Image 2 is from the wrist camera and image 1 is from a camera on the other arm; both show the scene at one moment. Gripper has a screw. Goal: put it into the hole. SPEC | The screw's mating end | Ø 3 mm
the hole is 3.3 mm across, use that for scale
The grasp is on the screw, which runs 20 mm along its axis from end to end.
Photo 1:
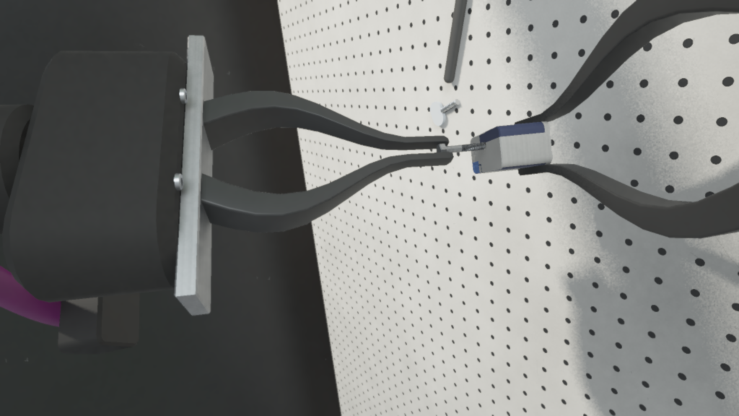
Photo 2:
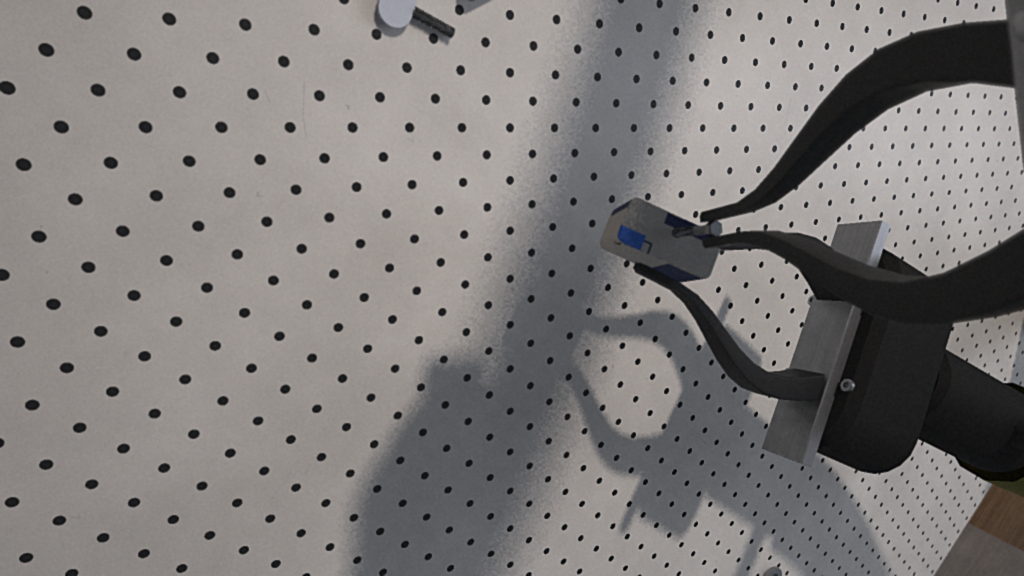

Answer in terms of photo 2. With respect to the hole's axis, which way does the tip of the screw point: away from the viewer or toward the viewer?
Toward
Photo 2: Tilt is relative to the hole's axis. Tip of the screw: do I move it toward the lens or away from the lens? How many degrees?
Away from the lens, 7°
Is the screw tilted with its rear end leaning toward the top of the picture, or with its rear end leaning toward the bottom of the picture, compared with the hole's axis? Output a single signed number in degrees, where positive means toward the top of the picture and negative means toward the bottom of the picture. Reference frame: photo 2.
-8
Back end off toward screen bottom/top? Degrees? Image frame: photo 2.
Toward screen bottom, 8°
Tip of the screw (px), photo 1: (483, 146)
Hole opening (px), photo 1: (484, 146)
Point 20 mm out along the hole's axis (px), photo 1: (436, 150)
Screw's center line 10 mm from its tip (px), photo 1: (461, 148)
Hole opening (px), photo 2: (676, 232)
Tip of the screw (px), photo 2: (677, 232)
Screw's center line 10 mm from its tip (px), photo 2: (695, 230)
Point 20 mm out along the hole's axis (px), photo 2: (706, 222)
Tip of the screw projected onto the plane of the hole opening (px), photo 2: (676, 232)
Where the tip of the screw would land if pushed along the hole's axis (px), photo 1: (484, 146)
